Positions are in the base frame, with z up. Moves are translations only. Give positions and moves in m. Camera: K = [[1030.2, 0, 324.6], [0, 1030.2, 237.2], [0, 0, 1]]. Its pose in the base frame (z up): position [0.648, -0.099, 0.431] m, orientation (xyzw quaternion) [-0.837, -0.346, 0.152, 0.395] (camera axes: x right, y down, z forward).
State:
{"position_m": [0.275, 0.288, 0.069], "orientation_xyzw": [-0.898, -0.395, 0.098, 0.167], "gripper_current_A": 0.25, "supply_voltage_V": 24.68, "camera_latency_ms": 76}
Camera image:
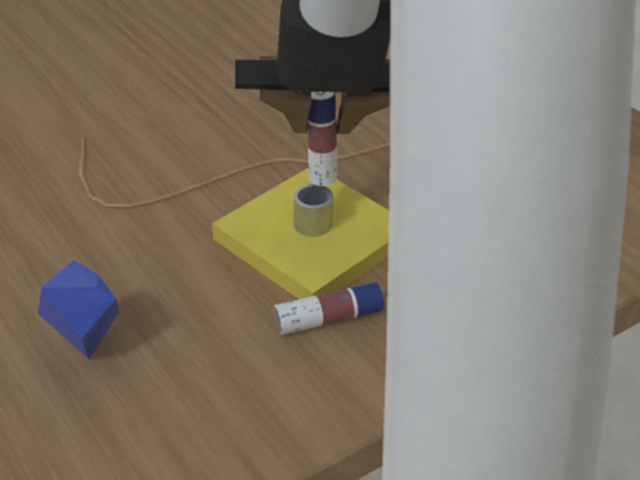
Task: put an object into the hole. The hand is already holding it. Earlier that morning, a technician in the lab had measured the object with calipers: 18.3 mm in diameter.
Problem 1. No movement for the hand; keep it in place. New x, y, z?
[0.275, 0.288, 0.069]

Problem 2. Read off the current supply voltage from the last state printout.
24.68 V
